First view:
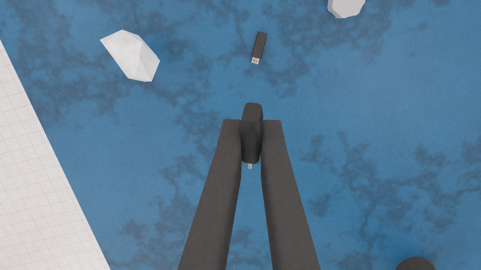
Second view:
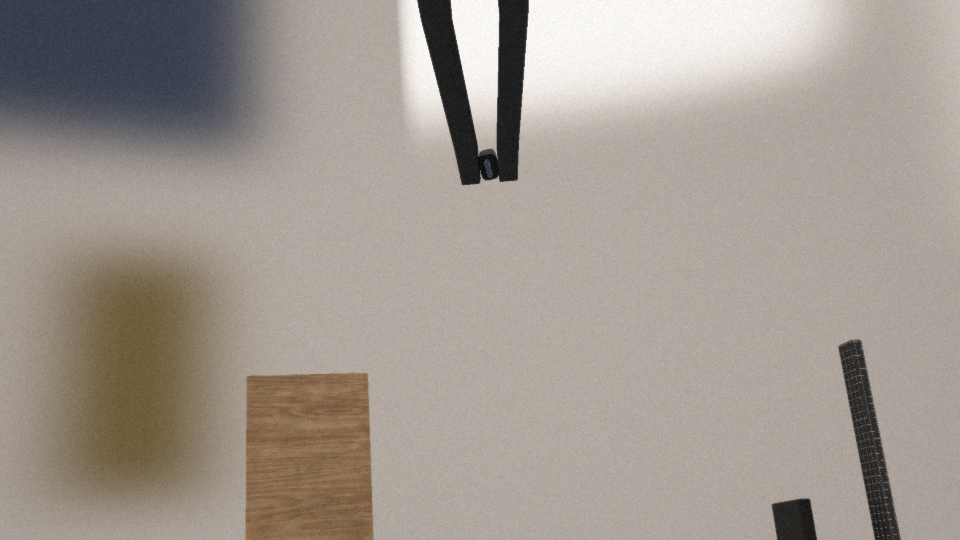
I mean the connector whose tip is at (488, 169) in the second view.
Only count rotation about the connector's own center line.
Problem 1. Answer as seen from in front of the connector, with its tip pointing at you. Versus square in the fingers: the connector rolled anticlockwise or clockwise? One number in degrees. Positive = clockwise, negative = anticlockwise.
-9
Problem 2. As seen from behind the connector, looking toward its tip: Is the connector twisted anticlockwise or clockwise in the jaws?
clockwise
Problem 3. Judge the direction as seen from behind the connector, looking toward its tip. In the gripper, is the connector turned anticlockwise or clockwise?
clockwise
